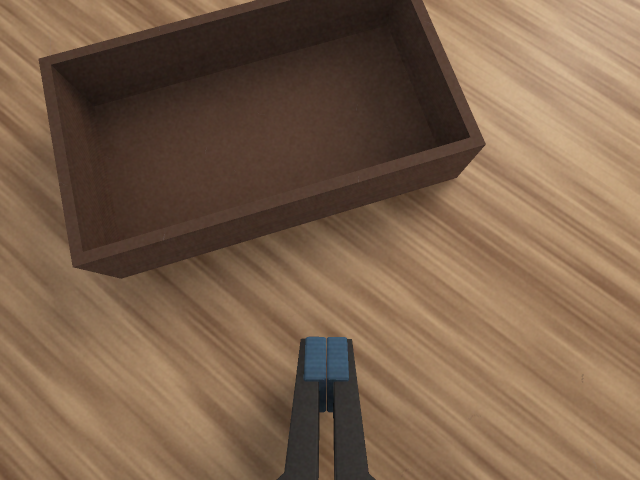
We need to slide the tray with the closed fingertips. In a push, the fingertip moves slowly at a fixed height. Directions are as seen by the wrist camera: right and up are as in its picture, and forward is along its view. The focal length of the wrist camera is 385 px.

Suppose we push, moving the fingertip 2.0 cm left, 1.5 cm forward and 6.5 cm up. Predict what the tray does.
It slides along with almost no turn.

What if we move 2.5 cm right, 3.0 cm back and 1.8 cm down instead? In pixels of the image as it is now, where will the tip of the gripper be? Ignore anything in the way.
(418, 452)

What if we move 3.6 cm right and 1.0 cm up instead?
(428, 326)

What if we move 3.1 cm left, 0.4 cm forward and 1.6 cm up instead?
(240, 307)

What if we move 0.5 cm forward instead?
(326, 350)

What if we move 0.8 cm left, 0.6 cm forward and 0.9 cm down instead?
(303, 373)

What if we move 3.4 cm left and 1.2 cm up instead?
(229, 319)
